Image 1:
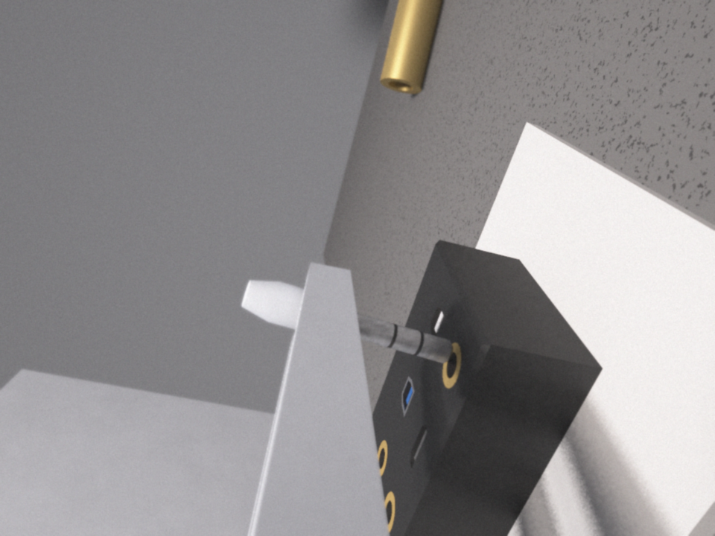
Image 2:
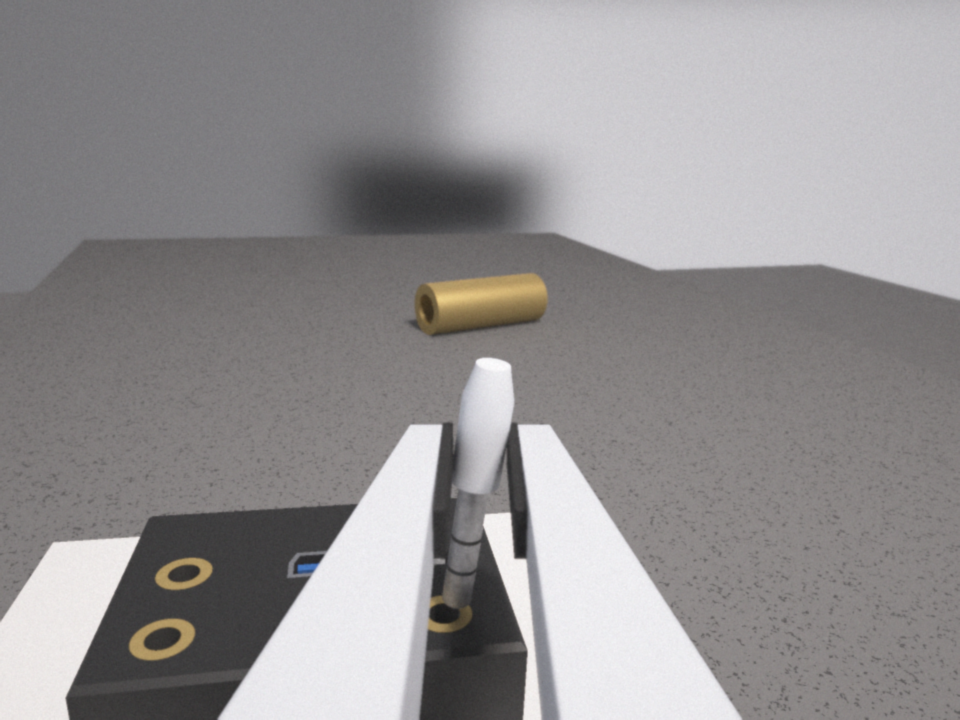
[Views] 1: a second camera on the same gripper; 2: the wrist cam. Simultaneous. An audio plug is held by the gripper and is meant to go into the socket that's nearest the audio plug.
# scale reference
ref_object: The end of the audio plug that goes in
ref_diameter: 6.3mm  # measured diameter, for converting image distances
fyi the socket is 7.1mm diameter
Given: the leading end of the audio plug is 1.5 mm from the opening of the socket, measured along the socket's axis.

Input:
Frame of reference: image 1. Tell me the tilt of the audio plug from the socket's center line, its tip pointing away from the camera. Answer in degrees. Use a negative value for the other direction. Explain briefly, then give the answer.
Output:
If it were straight, the audio plug would be seen about 69° from end-on
It's seen about 65° from end-on
Its rear end leans 69 - 65 = 4° closer to the camera, so its tip points farther from the camera
Final answer: 4
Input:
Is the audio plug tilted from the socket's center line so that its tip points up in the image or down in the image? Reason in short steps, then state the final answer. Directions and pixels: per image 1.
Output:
Tip at (449, 352)
50 mm back along its center line: (268, 299)
If it were straight, that would be at (263, 313)
The difference has a component of 14.2 px up in the image
At about 4.05 px/mm, that's 14.2 / 4.05 = 3.5 mm
Its rear end leans asin(3.5 / 50) = 4° that way, so its tip points down in the image
Final answer: Down
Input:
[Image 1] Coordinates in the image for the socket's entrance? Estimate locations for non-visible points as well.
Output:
(451, 365)
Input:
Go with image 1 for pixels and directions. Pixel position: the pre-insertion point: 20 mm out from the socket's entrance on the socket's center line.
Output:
(380, 350)
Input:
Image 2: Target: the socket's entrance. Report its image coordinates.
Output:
(443, 613)
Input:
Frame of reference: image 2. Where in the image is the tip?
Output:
(456, 602)
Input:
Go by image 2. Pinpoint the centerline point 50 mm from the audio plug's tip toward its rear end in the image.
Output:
(489, 390)
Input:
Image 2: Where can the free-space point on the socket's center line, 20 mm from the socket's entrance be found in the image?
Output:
(445, 532)
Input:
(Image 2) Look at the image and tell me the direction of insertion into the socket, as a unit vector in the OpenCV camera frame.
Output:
[-0.04, 0.95, 0.31]
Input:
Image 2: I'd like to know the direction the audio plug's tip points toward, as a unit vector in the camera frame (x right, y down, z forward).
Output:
[-0.14, 0.94, 0.32]
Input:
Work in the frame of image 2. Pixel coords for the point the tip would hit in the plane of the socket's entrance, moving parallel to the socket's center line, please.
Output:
(455, 607)
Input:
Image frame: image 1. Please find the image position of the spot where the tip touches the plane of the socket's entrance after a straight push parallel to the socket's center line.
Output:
(454, 353)
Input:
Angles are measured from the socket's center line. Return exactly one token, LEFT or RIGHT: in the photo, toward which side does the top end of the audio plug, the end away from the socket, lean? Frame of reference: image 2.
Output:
RIGHT
